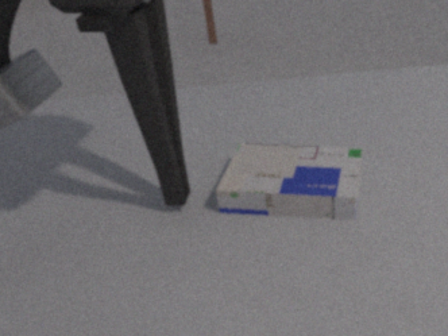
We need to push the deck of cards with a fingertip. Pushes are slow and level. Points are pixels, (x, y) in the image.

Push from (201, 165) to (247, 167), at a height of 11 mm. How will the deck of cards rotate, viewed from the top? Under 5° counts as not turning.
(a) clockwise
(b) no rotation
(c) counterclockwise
b
